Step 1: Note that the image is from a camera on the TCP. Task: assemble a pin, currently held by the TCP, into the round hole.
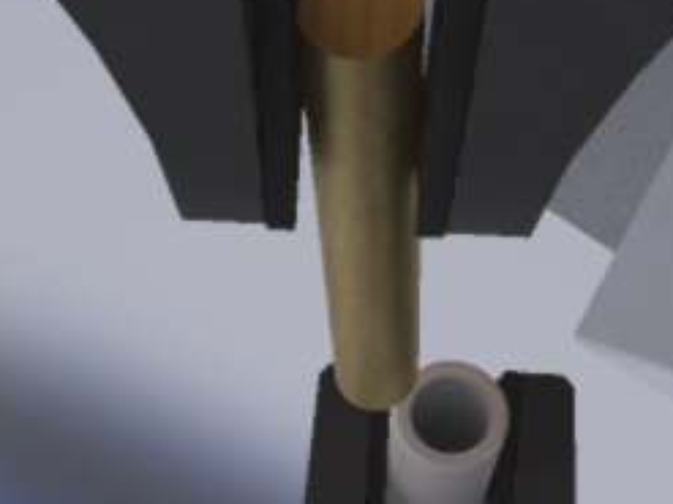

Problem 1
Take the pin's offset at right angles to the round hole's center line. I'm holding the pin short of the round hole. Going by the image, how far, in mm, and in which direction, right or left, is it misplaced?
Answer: 7.0 mm, left
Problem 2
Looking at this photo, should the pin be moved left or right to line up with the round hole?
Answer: It should be moved right.
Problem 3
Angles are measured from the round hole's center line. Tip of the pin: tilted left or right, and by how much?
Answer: Right by 3°
